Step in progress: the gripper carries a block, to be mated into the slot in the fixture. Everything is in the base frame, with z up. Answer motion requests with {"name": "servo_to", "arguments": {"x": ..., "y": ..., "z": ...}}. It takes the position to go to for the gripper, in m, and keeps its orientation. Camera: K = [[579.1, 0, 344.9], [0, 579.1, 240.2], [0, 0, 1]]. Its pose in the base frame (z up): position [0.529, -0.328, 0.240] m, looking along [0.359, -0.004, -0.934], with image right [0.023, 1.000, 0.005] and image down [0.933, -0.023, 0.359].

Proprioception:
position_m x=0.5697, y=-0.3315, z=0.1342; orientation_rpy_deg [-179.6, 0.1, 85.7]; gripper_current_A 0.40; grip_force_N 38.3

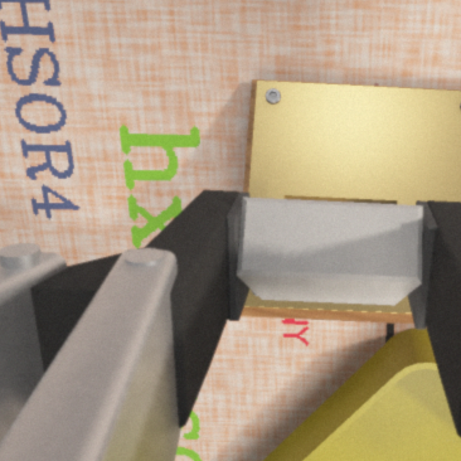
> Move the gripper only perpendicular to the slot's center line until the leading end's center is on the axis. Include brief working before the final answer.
Now at x=0.5697, y=-0.3315, z=0.1342
Move by x=-0.0148, y=0.0032, z=-0.0095
x: 0.5697 - 0.0148 = 0.5549
y: -0.3315 + 0.0032 = -0.3283
z: 0.1342 - 0.0095 = 0.1247
So: {"name": "servo_to", "arguments": {"x": 0.5549, "y": -0.3283, "z": 0.1247}}
